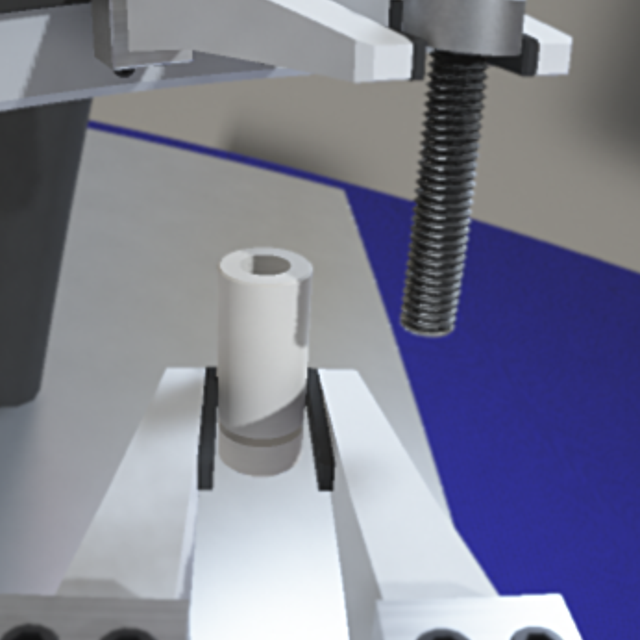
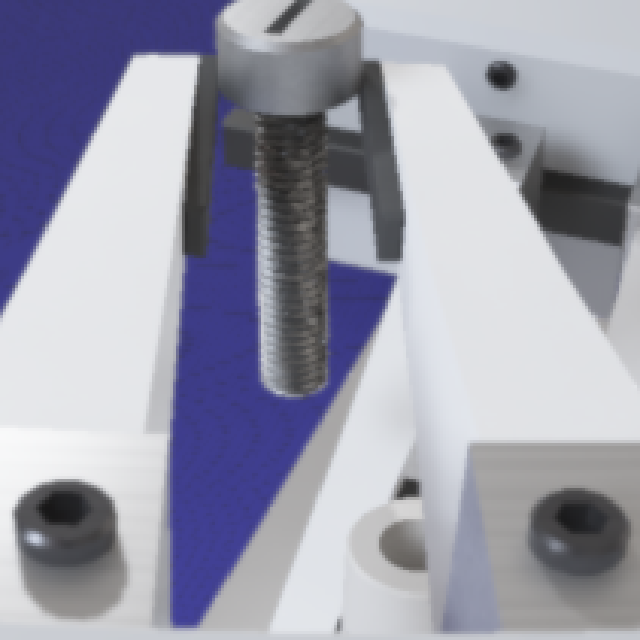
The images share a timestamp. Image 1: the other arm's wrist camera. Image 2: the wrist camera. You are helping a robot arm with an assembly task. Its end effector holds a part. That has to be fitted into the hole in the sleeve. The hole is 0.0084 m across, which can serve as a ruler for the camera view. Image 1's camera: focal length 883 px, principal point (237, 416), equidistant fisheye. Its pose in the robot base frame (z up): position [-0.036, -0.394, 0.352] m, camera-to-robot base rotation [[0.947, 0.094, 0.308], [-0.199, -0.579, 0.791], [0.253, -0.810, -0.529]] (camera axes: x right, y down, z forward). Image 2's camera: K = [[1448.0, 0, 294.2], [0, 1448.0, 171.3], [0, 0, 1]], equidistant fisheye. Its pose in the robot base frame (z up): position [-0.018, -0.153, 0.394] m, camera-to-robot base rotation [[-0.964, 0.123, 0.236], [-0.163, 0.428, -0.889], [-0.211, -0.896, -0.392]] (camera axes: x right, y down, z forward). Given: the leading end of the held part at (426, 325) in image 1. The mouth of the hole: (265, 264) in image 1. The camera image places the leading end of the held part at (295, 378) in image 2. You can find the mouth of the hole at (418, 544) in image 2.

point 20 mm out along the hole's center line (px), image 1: (268, 144)
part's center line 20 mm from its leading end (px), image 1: (444, 189)
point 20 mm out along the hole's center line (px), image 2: (433, 394)
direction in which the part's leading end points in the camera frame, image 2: [0.01, 0.87, 0.49]
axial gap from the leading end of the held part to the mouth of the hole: 0.7 mm
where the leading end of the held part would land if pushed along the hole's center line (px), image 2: (294, 383)
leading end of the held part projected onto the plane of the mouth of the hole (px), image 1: (426, 329)

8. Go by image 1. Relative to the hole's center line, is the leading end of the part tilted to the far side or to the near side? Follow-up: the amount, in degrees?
near side, 2 deg

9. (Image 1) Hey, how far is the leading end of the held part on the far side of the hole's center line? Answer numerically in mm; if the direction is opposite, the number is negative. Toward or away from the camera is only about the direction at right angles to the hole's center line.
-18.5

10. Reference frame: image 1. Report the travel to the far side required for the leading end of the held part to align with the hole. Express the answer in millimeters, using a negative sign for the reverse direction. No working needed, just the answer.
18.5

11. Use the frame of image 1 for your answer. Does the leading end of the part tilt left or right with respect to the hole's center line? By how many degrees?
left, 1 deg

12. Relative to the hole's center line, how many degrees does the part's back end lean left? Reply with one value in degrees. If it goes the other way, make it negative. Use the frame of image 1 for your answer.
-1
